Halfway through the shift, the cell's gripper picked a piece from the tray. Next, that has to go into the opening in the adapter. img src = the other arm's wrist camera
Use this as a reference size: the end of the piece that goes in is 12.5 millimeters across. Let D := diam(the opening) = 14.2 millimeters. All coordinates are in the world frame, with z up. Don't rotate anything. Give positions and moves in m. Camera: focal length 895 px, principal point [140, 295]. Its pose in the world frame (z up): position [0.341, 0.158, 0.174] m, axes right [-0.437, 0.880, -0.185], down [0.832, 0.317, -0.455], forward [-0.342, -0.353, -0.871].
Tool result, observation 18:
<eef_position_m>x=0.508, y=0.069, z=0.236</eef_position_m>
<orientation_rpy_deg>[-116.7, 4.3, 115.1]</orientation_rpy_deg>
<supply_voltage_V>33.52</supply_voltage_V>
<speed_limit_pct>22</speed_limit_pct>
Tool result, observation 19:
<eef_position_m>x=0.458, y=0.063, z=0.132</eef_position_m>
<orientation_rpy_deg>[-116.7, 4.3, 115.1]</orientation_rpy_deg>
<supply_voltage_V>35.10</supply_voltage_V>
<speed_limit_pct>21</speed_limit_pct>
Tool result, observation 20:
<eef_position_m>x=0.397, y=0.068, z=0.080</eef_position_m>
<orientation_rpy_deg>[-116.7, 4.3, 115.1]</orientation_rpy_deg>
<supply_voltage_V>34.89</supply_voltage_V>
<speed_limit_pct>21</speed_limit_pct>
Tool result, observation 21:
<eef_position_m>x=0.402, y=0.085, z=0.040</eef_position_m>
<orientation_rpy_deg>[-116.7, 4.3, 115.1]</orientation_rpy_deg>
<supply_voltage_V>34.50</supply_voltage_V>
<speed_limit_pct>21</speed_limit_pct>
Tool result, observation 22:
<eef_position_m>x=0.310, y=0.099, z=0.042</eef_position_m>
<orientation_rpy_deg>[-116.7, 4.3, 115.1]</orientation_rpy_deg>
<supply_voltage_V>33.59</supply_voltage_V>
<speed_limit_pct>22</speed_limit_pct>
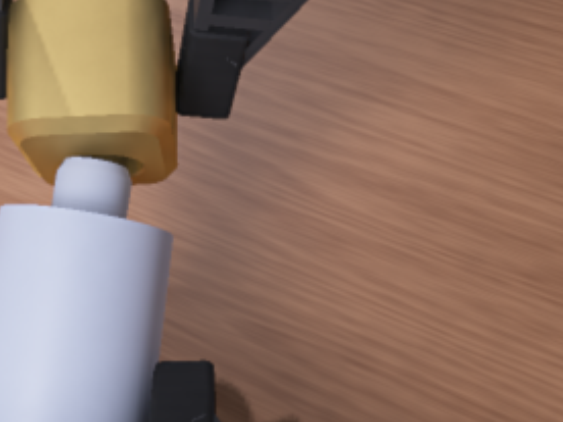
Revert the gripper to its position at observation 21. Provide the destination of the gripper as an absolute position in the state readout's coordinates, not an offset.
x=0.402, y=0.085, z=0.040
